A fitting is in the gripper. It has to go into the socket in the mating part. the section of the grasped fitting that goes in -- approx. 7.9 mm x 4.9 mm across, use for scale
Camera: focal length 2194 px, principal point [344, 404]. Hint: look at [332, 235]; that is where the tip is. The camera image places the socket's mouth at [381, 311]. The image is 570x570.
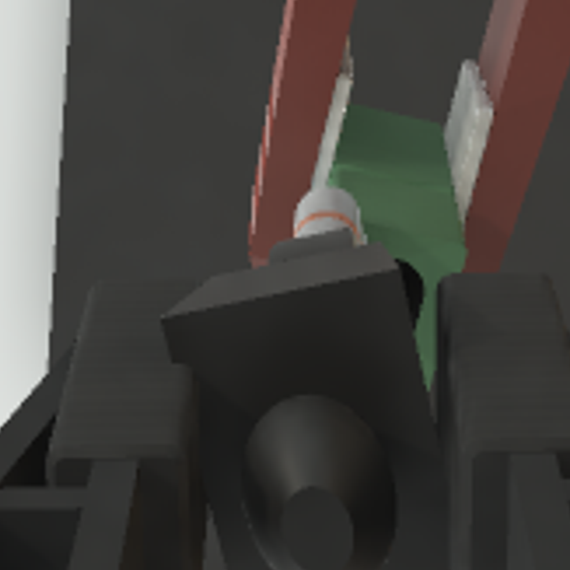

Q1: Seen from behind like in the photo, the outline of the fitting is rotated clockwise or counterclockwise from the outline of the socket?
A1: counterclockwise
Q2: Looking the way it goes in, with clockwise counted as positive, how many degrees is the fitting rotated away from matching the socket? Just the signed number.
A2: -26
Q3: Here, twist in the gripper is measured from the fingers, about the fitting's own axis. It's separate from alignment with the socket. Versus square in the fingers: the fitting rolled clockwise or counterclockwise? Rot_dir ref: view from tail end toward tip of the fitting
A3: Counterclockwise
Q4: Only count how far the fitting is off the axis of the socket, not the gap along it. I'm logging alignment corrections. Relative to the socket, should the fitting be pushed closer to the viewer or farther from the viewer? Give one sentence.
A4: It should be pushed farther from the viewer.
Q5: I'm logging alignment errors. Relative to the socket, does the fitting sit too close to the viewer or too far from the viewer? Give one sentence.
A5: It sits too close to the viewer.
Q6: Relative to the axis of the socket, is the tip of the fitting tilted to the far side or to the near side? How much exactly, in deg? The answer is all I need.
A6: Far side, 3°
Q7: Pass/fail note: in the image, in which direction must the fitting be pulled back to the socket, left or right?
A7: Right
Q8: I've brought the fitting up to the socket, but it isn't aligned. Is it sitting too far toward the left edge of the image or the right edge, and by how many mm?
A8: The left edge, 3 mm
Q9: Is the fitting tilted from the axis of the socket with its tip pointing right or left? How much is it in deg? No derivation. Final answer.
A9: Right, 1°
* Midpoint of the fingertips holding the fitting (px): [323, 370]
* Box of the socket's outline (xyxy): [338, 257, 424, 364]
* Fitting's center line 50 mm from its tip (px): [320, 485]
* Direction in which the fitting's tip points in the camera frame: [0.01, -0.35, 0.94]
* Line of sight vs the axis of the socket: 21°
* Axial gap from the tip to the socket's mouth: 1 mm
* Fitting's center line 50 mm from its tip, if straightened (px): [342, 529]
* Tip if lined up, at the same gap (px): [381, 316]
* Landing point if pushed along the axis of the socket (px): [332, 230]
